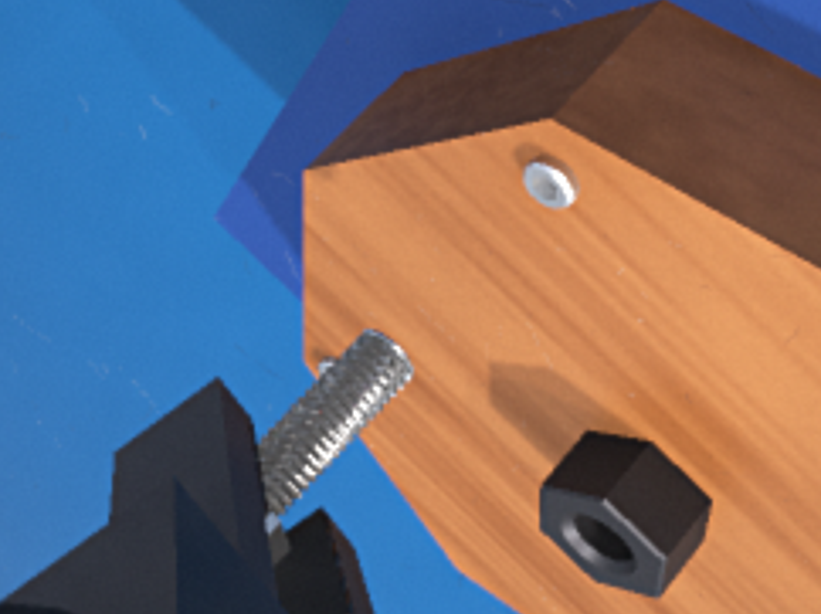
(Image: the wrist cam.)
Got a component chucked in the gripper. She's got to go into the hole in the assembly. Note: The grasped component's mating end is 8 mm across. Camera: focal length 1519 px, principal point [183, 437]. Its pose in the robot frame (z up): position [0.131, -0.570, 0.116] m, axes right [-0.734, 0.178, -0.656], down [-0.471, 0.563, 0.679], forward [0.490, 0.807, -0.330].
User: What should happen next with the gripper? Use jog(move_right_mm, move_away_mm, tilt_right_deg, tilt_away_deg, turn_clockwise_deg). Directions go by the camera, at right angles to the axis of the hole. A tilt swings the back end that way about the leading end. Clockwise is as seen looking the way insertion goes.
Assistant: jog(33.0, 14.1, 1, -5, 0)
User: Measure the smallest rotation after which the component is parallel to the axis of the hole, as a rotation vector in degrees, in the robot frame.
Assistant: [4, -3, 0]
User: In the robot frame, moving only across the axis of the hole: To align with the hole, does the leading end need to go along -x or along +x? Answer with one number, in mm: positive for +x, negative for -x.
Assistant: -25.6
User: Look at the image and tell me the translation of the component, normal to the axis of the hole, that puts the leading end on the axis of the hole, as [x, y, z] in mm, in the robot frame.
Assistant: [-25.6, 25.2, 0.0]
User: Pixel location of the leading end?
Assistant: [389, 352]
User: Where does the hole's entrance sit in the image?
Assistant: [598, 544]
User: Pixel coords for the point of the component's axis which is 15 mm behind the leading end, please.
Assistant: [303, 443]
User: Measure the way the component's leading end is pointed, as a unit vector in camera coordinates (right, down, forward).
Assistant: [0.68, -0.70, 0.24]
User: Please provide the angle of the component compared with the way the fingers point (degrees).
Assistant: 63.2
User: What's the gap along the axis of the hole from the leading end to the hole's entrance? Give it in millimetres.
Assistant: 5.2 mm
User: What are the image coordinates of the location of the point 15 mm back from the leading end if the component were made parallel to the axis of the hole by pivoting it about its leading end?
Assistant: [307, 441]
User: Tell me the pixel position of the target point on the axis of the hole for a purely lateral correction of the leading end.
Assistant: [573, 574]
